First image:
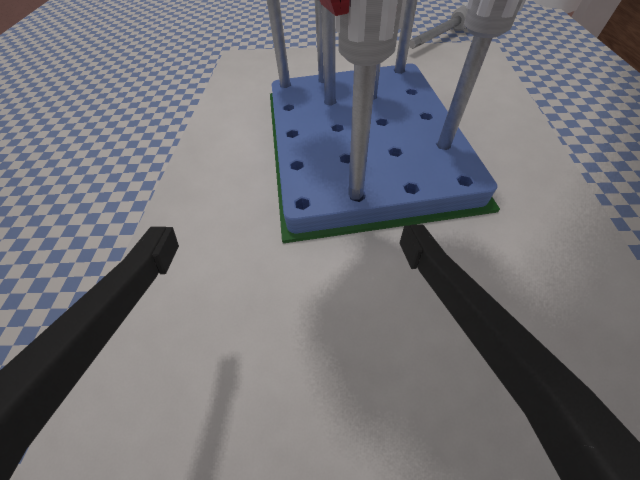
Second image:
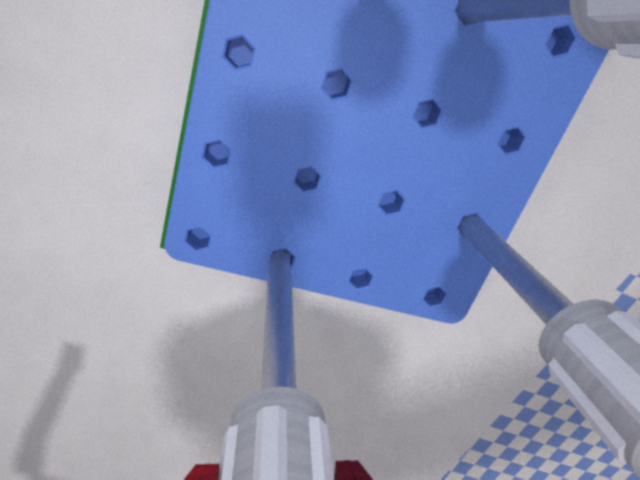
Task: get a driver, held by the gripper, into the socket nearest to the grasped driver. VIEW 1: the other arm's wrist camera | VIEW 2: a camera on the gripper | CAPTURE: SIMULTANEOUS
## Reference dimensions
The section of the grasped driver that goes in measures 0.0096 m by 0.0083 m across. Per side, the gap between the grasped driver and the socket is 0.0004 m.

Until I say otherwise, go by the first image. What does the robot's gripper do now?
Turn the driver 15° clockwise, as seen from its rear end. Move the driver 1.1 mm right. Then slide it straight in.
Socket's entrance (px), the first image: (357, 195)
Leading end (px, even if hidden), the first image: (355, 195)
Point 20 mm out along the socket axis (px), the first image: (359, 172)
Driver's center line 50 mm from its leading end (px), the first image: (360, 127)
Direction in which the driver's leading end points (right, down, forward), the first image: [0.05, 0.56, 0.82]
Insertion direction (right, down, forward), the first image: [0.05, 0.56, 0.82]
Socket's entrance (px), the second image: (282, 260)
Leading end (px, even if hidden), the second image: (279, 259)
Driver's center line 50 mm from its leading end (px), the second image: (279, 331)
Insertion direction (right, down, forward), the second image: [-0.06, -0.43, 0.90]
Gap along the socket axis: 0.2 mm
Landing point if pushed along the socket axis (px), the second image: (279, 259)
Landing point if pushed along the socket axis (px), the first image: (355, 195)
